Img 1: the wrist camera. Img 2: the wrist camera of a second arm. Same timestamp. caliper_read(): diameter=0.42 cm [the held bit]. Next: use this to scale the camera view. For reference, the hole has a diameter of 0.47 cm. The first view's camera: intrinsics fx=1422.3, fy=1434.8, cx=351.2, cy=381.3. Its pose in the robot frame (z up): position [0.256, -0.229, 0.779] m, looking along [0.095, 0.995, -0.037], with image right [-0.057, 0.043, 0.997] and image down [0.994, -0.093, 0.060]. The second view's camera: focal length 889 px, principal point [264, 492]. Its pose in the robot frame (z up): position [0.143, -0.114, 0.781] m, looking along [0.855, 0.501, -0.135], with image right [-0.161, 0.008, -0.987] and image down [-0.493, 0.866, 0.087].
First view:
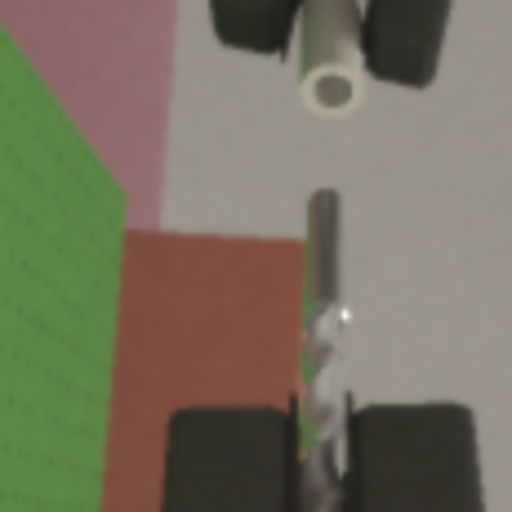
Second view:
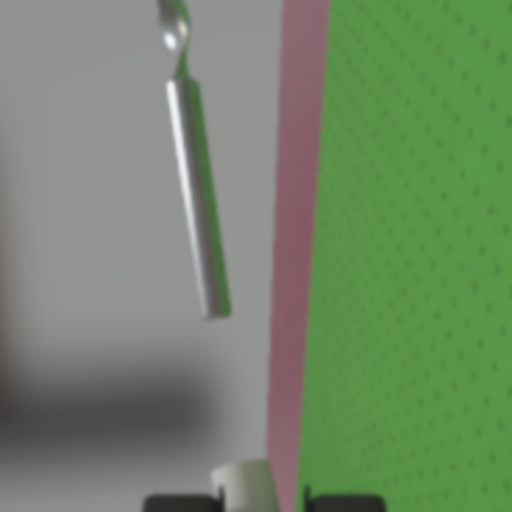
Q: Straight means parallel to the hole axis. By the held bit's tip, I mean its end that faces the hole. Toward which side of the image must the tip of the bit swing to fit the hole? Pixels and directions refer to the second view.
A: Right
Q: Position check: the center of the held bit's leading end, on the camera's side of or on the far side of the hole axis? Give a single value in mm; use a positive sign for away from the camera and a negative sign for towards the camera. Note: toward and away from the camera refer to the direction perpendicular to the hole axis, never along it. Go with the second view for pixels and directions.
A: 0.6
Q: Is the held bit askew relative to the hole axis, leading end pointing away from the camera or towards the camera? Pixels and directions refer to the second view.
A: away
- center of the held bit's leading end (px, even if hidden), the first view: [326, 205]
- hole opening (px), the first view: [332, 91]
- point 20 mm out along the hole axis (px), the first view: [335, 203]
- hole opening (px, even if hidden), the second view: [240, 468]
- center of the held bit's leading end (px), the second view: [216, 318]
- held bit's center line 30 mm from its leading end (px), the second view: [180, 72]
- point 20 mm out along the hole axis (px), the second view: [209, 317]
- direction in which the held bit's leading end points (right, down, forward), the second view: [0.14, 0.98, 0.15]
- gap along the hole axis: 19.9 mm
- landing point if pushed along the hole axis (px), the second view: [247, 467]
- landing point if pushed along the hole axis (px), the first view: [324, 94]
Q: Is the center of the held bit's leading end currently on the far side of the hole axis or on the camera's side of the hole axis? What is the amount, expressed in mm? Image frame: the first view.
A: far side, 0.4 mm
